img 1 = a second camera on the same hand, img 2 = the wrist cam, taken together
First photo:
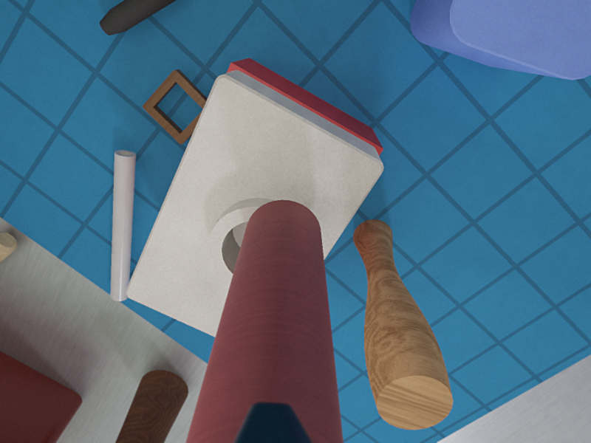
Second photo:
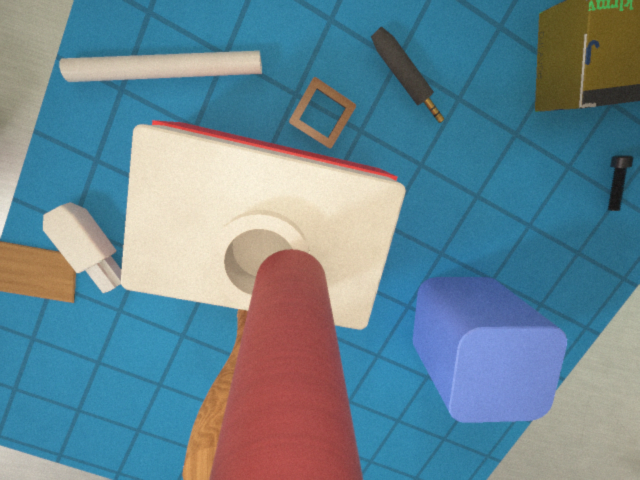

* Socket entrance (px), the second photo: (260, 263)
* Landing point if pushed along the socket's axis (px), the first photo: (284, 232)
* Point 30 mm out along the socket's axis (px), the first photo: (242, 305)
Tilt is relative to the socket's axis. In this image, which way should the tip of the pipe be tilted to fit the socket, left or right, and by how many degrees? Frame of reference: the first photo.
Right, 3 degrees
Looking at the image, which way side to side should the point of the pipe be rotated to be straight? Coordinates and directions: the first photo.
Right
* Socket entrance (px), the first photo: (257, 253)
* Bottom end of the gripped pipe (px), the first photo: (283, 234)
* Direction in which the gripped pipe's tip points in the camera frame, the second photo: [-0.08, -0.34, 0.94]
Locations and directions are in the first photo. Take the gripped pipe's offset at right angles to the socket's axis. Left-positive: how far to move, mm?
7 mm
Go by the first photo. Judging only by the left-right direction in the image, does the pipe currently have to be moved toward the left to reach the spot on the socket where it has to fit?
Yes
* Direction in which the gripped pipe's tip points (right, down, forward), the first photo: [0.01, -0.42, 0.91]
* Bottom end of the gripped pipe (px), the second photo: (291, 282)
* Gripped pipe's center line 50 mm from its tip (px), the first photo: (275, 335)
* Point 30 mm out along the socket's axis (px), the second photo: (250, 298)
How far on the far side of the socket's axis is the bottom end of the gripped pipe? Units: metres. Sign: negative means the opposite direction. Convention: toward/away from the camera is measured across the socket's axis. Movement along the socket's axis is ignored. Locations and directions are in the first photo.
-0.011
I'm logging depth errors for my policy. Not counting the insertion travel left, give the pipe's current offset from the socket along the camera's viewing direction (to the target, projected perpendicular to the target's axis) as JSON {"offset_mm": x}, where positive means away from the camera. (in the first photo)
{"offset_mm": -11}
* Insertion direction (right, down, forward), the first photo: [0.06, -0.41, 0.91]
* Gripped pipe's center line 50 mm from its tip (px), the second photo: (289, 370)
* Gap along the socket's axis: 0.002 m
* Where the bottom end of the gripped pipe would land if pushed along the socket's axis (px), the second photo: (291, 279)
